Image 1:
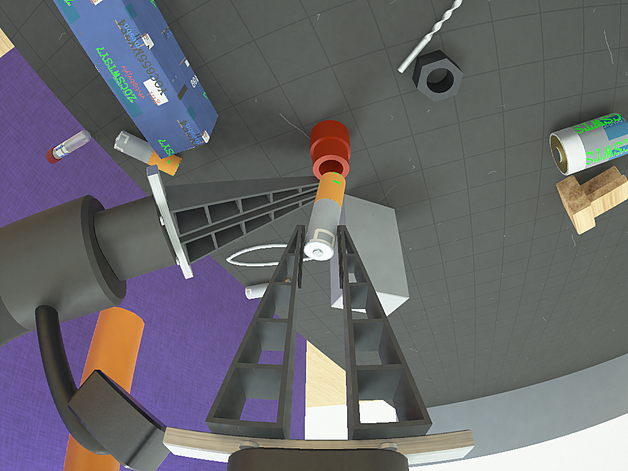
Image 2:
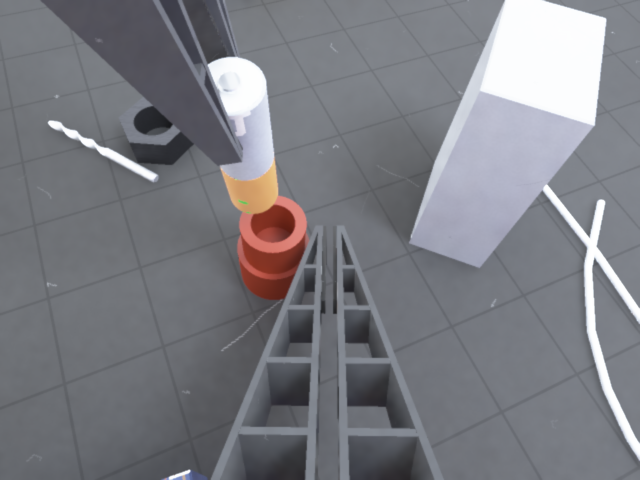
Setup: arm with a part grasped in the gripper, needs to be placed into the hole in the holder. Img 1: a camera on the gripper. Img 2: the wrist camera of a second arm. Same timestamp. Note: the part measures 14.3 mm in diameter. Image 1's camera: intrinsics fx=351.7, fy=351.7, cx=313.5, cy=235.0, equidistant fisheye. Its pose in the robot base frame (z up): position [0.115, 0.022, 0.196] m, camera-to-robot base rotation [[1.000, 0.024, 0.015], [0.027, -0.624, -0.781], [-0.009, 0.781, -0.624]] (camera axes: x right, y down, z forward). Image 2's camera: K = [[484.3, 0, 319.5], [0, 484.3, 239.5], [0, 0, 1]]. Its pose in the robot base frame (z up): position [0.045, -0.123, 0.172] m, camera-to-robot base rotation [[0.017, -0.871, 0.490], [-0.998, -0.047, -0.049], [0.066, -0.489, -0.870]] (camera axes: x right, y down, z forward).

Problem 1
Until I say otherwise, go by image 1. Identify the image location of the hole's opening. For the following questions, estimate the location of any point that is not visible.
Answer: x=331, y=169

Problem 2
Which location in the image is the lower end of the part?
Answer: x=332, y=181

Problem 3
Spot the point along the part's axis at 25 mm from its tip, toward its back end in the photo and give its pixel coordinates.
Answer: x=326, y=213

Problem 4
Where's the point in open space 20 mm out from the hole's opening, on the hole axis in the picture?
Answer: x=331, y=192

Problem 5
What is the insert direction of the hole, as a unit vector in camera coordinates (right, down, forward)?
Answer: [0.01, -0.78, 0.62]

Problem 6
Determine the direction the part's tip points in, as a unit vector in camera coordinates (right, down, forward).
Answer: [0.17, -0.75, 0.64]

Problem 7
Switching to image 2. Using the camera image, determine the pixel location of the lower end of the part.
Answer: x=254, y=192

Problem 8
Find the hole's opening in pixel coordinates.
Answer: x=273, y=223

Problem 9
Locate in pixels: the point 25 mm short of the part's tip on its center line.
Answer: x=244, y=148

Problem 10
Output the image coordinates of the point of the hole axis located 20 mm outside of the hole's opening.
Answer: x=271, y=187

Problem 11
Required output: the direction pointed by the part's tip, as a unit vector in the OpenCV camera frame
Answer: [-0.03, 0.34, 0.94]

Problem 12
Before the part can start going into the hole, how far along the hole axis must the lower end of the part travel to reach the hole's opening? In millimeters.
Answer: 17 mm

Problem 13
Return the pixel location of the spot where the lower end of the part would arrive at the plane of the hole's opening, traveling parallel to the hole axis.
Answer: x=256, y=221

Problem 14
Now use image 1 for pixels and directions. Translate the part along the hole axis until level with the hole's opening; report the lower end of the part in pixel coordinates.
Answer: x=332, y=162

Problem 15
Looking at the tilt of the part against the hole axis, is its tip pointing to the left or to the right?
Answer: right

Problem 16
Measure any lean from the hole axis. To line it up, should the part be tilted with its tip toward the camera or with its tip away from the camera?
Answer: Tilt it 3° with its tip toward the camera.

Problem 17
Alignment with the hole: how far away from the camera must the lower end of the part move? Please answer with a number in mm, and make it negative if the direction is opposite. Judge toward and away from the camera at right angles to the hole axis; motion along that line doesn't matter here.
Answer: +5

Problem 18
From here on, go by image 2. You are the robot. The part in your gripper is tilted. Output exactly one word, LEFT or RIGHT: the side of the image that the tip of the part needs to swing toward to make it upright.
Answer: LEFT

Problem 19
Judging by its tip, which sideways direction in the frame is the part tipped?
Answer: Right

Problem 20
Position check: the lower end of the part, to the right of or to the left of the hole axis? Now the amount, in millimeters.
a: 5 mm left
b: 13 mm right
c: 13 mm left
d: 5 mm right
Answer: a

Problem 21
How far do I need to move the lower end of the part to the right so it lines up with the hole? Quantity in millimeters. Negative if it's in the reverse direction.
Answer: +5

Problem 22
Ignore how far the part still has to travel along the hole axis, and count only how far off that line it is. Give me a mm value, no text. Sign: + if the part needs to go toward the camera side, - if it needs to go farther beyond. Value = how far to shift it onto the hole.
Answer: 1

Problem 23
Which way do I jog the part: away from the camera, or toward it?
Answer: toward
